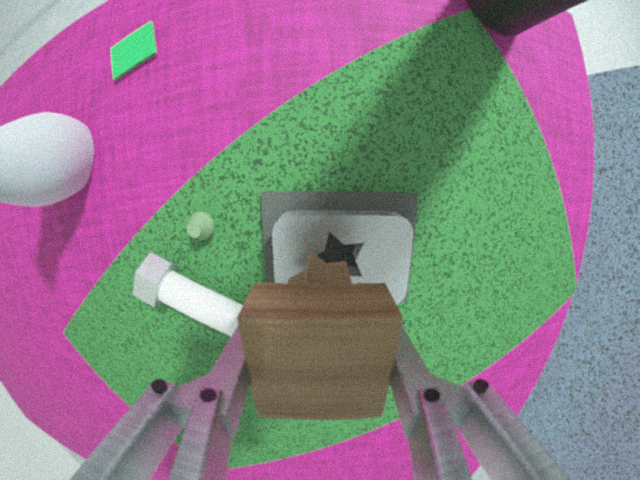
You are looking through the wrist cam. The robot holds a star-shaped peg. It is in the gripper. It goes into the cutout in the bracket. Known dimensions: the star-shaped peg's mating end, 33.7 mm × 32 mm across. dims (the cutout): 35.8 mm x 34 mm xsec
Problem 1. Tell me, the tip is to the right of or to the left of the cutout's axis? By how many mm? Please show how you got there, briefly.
Tip at (320,277), cutout at (338,260)
Gap along the axis ≈ 10.5 mm
Pushed straight in, it lands at (319,270)
Its miss has a component of 19.3 px left
Scale that way ≈ 1.67 px/mm
Offset = 19.3 / 1.67 = 11.6 mm
Answer: 11.6 mm left
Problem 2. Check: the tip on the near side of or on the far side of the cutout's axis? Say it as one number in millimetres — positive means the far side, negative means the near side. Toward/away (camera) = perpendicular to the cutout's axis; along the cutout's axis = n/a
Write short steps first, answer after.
Tip at (320,277), cutout at (338,260)
Gap along the axis ≈ 10.5 mm
Pushed straight in, it lands at (319,270)
Its miss has a component of 8.4 px to the far side
Scale that way ≈ 1.55 px/mm
Offset = 8.4 / 1.55 = 5.4 mm
Answer: 5.4
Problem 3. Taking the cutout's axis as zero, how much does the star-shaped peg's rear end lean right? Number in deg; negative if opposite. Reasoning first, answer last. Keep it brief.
Tip at (320,277)
50 mm back along its center line: (320,328)
If it were straight, that would be at (320,328)
The difference has a component of 0.2 px left
At about 2.53 px/mm, that's 0.2 / 2.53 = 0.1 mm
Its rear end leans asin(0.1 / 50) = 0° that way
Answer: 0
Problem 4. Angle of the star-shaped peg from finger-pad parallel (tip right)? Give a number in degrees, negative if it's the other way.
0
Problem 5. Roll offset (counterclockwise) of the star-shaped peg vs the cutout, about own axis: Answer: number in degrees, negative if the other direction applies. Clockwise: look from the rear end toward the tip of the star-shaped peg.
0
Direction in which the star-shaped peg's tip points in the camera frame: [0.00, -0.27, 0.96]
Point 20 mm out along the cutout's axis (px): (340,273)
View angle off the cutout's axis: 21 degrees
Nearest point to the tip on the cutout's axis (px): (339,266)
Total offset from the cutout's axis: 12.8 mm
